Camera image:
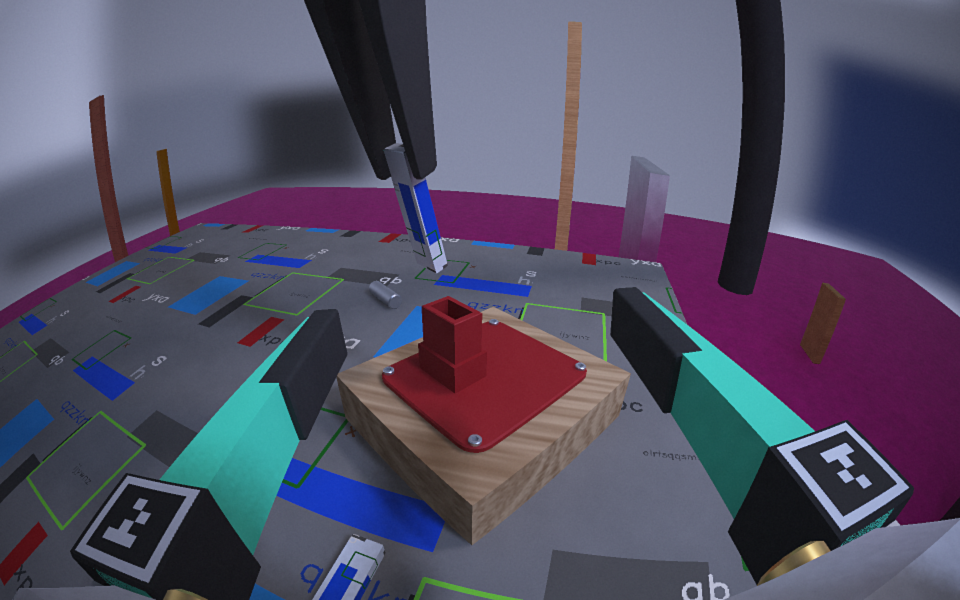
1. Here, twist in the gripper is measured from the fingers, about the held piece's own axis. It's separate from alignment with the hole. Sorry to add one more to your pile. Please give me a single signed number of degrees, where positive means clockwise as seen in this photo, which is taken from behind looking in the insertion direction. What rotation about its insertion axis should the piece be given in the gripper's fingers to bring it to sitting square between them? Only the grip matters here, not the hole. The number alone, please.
-19
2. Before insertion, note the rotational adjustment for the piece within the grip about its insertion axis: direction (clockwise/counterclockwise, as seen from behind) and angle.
Counterclockwise, 19°
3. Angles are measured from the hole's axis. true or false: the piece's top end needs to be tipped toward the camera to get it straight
false
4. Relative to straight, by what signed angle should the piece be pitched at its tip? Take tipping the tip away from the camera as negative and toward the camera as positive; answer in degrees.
+14°
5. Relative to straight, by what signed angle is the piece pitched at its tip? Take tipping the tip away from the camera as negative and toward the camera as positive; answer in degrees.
-14°
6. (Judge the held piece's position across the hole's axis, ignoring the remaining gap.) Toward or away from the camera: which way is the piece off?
Away from the camera
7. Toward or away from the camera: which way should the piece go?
Toward the camera
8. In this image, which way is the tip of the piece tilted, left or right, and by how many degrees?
Right, 12 degrees
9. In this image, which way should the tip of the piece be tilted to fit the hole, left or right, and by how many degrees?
Left, 12 degrees
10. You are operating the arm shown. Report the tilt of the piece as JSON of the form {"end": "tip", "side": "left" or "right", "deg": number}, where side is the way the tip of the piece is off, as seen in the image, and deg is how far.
{"end": "tip", "side": "right", "deg": 12}
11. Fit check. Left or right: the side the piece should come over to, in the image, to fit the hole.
Right
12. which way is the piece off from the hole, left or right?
left
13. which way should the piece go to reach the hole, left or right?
right
